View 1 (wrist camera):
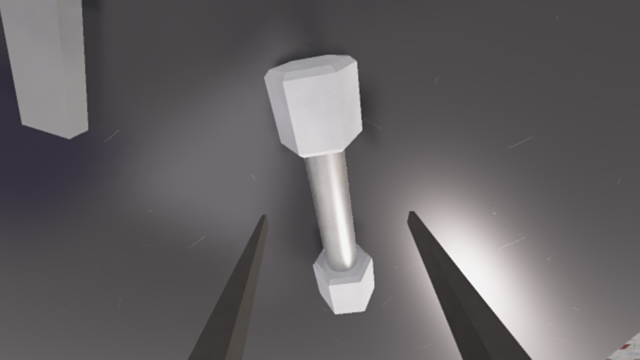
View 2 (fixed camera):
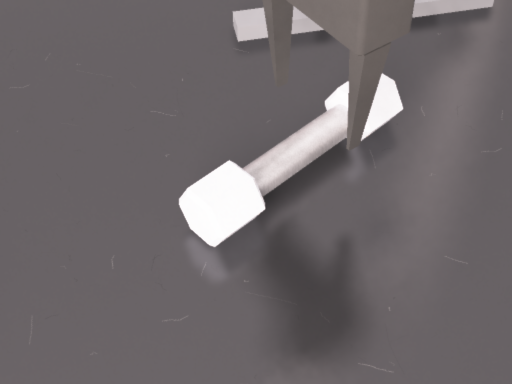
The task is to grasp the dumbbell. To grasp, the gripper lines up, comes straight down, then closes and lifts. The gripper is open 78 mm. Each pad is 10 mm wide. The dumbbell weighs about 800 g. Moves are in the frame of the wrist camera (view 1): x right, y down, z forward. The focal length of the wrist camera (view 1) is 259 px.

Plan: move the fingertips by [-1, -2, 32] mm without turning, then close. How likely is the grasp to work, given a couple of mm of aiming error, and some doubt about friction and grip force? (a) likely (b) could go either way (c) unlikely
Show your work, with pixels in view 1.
Open fingertips: [275, 209] and [390, 206]
Their height above the table: 19 mm
Way in: clear.
The fingers overlap it by 13 mm from their tips.
Width at the pads: 25 mm
Once gripped, the pads press on it about 10° from head-on.
Weight: about 800 g
Center of mass: [333, 209], 0 mm horizontally from the middle of where it's gripped
The pads can hold that.
Answer: a
